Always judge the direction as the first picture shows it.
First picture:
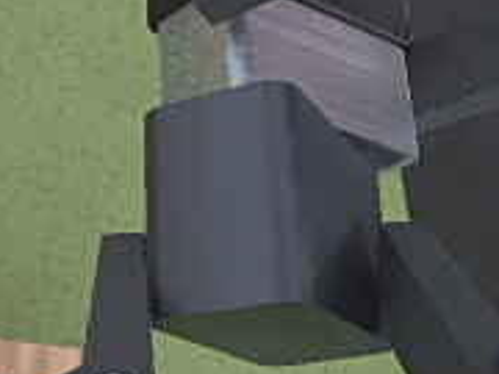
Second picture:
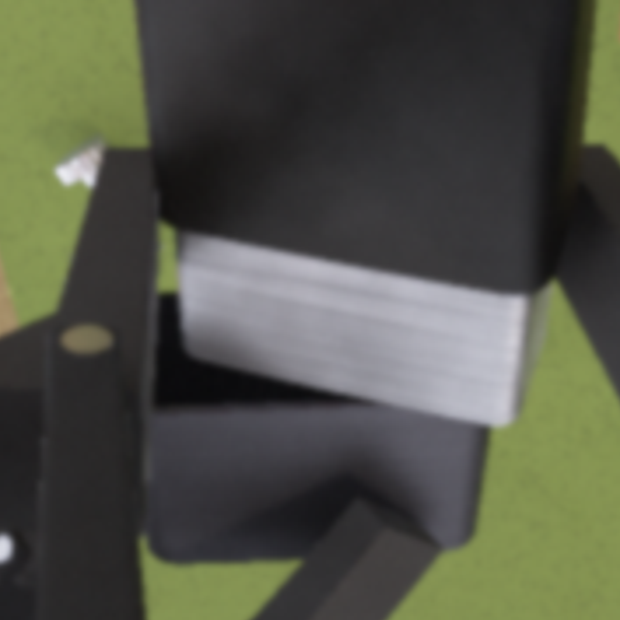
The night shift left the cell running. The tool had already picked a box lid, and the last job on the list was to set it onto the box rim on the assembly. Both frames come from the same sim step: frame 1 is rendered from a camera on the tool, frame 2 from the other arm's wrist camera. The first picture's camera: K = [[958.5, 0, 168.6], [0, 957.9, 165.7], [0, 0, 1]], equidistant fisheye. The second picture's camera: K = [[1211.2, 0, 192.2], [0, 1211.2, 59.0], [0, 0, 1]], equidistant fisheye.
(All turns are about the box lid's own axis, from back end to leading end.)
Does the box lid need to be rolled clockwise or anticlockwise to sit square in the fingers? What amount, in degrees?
30° clockwise
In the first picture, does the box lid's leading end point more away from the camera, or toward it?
away
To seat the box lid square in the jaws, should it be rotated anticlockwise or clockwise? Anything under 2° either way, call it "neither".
clockwise
